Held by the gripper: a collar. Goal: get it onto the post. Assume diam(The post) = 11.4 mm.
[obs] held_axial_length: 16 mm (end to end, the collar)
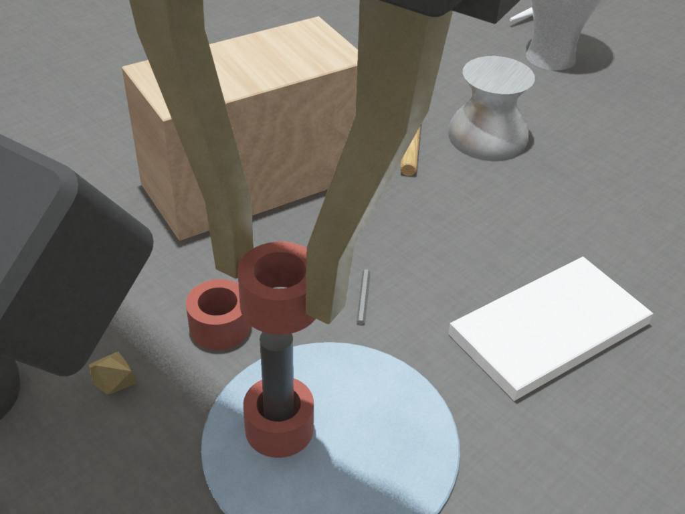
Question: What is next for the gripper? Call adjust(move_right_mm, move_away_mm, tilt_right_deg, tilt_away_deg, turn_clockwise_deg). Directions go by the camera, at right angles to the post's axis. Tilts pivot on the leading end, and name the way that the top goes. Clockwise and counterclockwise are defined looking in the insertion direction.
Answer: adjust(-1.7, 1.6, 0, 0, 0)
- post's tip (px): [276, 338]
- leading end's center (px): [280, 305]
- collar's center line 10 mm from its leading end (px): [280, 283]
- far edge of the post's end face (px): [276, 326]
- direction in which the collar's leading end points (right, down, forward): [-0.04, 0.73, 0.69]
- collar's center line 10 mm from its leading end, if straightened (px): [279, 283]
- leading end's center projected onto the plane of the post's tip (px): [281, 341]
